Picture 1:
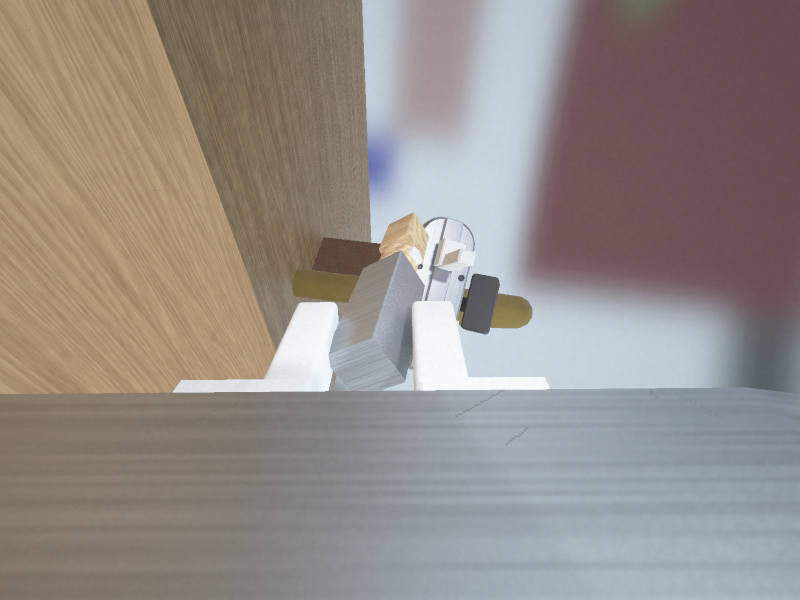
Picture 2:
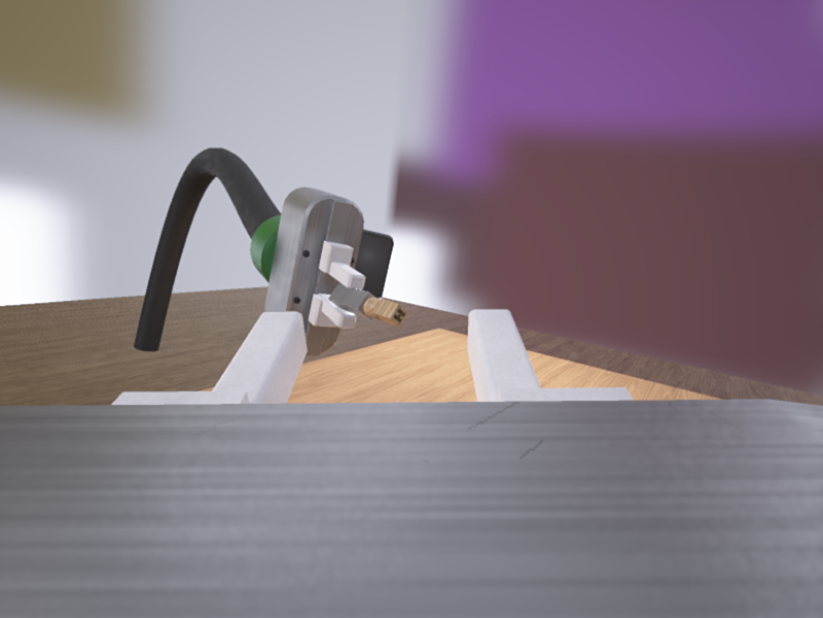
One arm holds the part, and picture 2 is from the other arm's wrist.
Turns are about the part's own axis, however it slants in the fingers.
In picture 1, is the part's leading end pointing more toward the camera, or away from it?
away
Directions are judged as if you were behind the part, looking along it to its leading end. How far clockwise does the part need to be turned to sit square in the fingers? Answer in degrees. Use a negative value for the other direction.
31
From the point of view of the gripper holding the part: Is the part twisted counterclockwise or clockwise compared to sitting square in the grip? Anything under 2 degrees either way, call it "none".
counterclockwise
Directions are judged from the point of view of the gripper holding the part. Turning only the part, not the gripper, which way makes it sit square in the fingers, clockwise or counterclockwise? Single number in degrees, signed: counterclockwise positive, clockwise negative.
-31
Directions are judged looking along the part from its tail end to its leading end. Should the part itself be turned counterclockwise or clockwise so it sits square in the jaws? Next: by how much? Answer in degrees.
31 degrees clockwise
